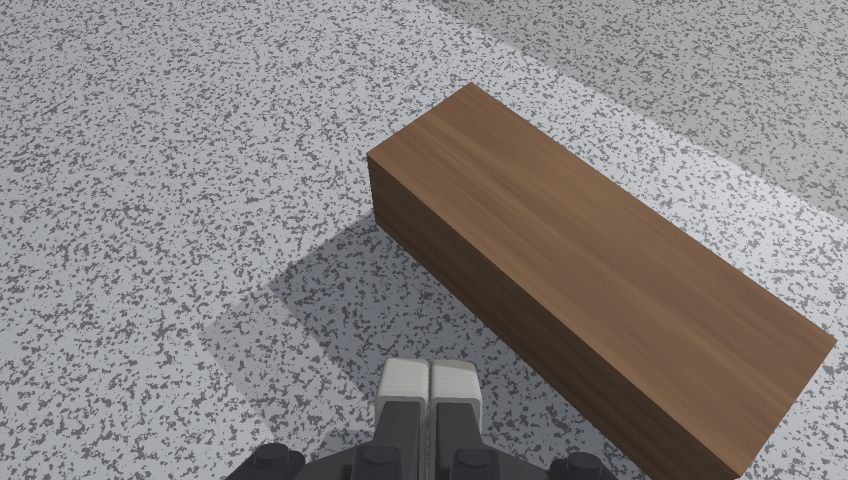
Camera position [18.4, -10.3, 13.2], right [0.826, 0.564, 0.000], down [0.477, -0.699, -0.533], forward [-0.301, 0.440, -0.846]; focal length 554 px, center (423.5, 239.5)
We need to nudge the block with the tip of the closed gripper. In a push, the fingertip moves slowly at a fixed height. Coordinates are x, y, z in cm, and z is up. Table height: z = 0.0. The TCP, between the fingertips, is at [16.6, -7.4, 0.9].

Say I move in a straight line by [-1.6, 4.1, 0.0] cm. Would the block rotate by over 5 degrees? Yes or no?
Yes
